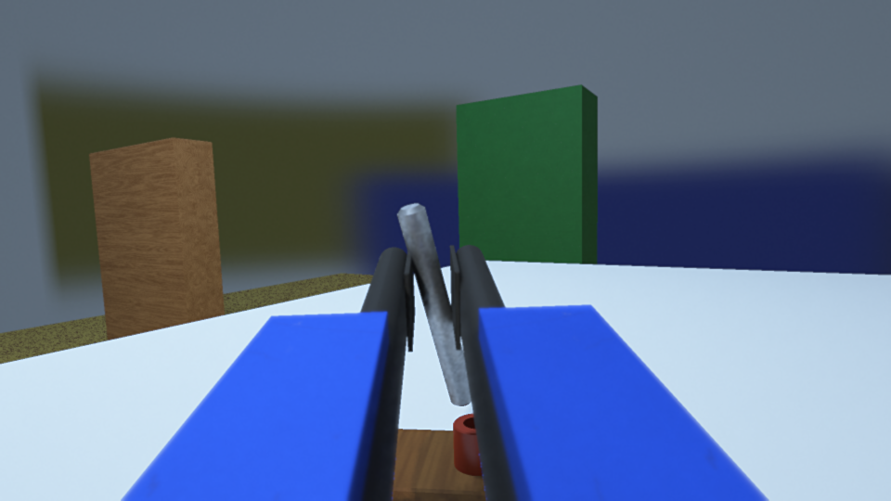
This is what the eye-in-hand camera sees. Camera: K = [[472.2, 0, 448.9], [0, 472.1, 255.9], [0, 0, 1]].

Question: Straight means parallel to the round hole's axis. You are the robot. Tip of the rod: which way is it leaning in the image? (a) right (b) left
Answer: a
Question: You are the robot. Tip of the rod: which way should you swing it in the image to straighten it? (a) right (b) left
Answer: b
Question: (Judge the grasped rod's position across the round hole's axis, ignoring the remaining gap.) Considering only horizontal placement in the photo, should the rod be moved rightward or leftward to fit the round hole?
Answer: It should be moved rightward.
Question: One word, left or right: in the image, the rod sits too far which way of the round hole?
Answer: left
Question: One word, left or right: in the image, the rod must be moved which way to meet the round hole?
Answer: right
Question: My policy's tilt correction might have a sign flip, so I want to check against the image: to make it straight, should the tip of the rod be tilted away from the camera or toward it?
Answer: The tip should be tilted toward the camera.
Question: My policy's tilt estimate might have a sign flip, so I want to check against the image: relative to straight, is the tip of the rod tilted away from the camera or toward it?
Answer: The tip is tilted away from the camera.
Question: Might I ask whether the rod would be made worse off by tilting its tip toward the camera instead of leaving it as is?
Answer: No
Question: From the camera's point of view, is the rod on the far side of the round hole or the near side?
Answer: The near side
